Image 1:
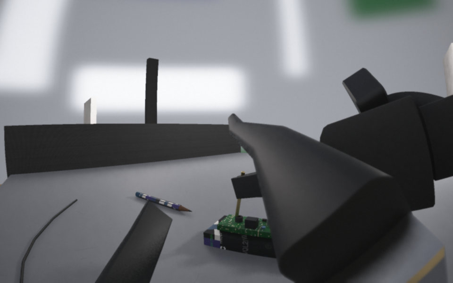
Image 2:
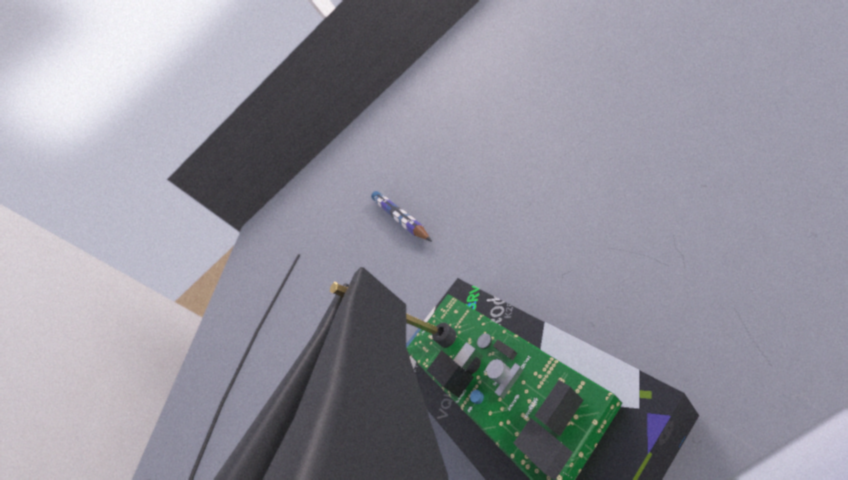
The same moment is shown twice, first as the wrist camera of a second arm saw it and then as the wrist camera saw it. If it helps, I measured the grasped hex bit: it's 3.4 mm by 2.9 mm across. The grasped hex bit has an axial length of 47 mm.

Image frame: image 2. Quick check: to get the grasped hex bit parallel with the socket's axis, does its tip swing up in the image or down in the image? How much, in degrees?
Down, 10°

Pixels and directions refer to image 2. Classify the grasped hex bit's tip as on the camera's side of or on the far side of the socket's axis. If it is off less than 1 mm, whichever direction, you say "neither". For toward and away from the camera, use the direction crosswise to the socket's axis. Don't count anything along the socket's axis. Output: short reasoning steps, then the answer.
Image 2: tip at (434, 330), socket at (439, 331)
Image 1: tip at (236, 215), socket at (238, 216)
Let g be the gap along the axis, d the offset away from image 2's camera, and s the offset downward in image 2
s ≈ 0.9 mm
In image 2 it looks 1.7 mm out along the axis: 0.76 g + 0.65 d = 1.7
In image 1 it looks -2.2 mm across the axis (right is positive): -0.93 d - 0.36 s = -2.2
Solving: g = 0.5 mm, d = 2.0 mm
Answer: Far side

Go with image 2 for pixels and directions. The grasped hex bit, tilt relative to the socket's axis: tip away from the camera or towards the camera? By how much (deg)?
Away, 12°

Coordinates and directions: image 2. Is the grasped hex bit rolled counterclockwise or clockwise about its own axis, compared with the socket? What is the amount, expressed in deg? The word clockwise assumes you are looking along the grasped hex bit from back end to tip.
Hard to tell from this view: probably between 52° clockwise and 14° clockwise. I'd look again from closer, or from another side.
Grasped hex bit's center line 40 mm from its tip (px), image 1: (242, 178)
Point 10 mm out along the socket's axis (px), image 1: (239, 206)
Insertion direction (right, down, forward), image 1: [0.01, 1.00, 0.05]
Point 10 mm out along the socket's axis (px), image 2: (422, 316)
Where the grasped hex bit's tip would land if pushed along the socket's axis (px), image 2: (435, 330)
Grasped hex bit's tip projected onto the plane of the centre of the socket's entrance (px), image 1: (236, 216)

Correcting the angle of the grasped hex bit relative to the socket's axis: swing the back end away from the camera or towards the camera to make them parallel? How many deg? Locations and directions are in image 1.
Away, 14°

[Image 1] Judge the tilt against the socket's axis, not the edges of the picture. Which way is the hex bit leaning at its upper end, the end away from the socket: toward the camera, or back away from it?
Toward the camera
